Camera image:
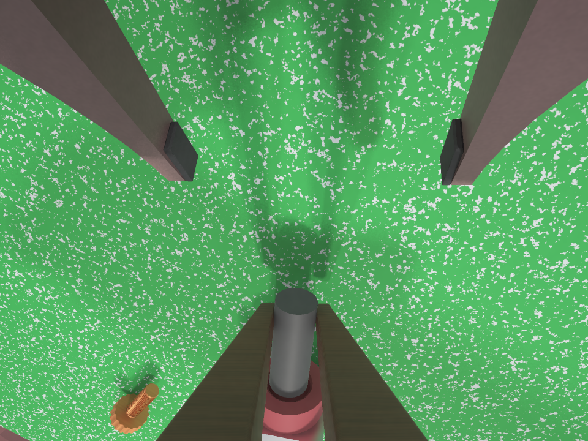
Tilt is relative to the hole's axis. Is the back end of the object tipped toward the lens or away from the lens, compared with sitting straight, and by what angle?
Away from the lens, 2°

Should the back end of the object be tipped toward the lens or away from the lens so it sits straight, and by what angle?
Toward the lens, 2°

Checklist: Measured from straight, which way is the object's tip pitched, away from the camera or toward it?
The tip is pitched 2° toward the camera.

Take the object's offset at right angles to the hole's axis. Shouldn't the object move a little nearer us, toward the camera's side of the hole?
No

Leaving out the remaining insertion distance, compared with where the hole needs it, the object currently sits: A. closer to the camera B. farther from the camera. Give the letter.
A
